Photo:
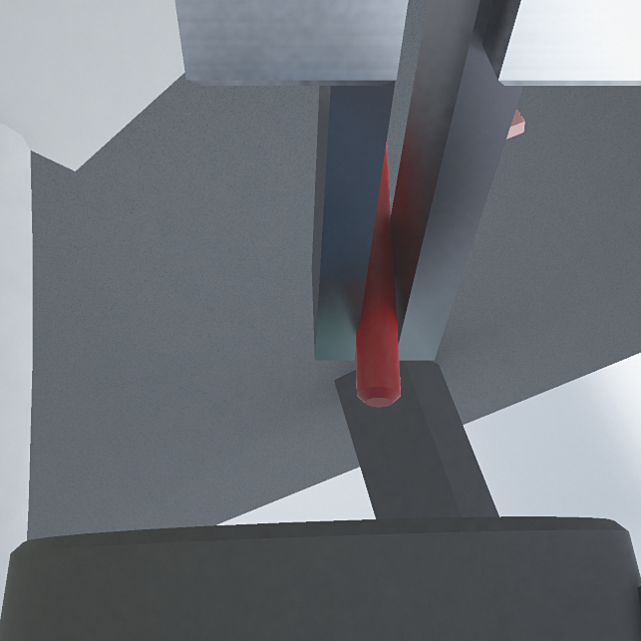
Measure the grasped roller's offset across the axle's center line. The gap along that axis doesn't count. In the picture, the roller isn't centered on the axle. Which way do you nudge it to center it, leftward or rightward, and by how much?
Rightward, 6.8 mm
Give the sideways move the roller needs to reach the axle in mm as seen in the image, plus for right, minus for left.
+6.8 mm
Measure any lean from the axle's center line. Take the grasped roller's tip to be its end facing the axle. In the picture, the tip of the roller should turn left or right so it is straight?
right
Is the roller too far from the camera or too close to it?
Too close to the camera, by 8.6 mm.
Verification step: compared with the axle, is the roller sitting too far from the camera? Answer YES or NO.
NO
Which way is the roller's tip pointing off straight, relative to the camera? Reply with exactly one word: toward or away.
toward
